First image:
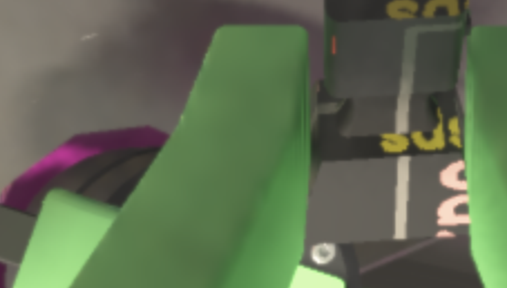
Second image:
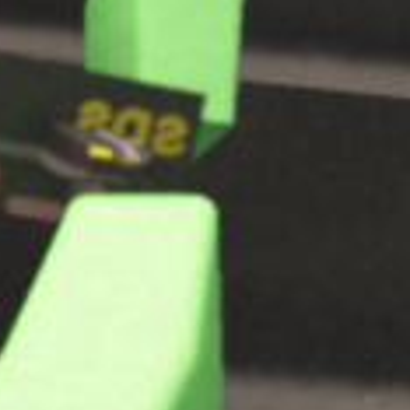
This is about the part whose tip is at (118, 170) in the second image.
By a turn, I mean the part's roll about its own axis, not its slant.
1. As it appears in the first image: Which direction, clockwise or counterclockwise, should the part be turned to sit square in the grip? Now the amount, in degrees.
Clockwise, 5.1°
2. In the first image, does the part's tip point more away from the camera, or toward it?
Away
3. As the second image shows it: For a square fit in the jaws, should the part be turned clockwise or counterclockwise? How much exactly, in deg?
Counterclockwise, 5.1°
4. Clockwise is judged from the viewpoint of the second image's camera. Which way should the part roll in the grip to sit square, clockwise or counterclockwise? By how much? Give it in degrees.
Counterclockwise, 5.1°
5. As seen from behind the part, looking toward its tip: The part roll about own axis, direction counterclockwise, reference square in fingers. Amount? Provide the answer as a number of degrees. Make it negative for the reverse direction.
5.1
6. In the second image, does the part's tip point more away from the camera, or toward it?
Toward
